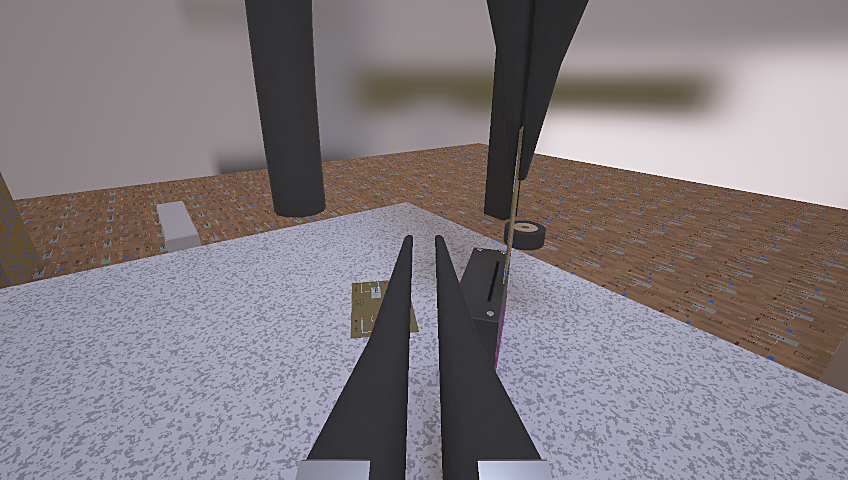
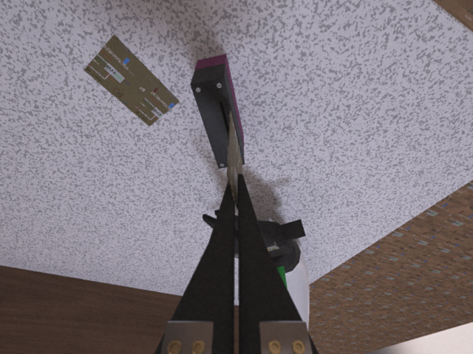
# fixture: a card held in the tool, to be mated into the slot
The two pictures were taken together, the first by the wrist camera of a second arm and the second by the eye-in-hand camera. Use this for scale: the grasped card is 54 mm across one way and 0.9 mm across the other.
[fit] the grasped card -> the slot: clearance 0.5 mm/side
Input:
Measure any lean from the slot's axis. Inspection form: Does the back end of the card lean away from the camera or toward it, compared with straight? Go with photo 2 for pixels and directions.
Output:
The back end leans 2° toward the camera.

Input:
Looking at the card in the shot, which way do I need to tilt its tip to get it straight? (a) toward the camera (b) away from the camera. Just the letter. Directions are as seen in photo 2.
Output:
a

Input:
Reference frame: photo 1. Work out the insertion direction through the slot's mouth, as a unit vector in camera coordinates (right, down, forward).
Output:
[-0.01, 0.92, 0.40]

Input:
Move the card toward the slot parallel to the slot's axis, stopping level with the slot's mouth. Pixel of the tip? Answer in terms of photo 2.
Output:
(236, 129)

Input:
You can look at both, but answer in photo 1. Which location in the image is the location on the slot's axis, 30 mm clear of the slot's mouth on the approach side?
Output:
(497, 238)

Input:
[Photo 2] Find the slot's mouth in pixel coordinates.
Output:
(227, 129)

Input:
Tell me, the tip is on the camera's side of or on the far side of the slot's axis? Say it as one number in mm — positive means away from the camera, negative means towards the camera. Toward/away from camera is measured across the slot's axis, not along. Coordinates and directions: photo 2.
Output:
0.3

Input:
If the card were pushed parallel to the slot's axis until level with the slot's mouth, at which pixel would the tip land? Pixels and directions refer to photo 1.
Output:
(505, 282)

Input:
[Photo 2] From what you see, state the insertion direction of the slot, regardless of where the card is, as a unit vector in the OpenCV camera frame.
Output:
[-0.01, -0.68, 0.73]

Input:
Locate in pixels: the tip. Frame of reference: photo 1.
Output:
(507, 265)

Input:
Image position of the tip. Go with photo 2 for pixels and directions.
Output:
(236, 137)

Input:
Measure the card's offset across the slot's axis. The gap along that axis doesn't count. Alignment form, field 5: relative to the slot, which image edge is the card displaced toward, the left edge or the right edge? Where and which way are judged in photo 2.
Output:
Right edge

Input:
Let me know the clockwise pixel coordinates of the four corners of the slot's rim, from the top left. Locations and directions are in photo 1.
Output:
(496, 261), (499, 262), (490, 300), (487, 300)

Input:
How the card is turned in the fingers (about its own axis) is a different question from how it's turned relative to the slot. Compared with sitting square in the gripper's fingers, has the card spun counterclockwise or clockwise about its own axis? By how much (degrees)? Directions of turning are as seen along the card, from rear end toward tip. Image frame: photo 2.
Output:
11° counterclockwise

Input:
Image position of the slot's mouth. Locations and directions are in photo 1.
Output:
(493, 279)

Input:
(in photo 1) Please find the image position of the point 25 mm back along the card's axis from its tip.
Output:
(511, 228)

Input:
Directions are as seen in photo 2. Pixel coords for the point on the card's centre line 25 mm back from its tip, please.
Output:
(236, 152)

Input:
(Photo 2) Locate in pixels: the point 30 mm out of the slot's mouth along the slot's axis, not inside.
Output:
(227, 147)

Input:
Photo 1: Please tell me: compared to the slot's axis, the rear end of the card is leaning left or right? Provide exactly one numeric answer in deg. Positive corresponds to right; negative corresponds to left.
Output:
0
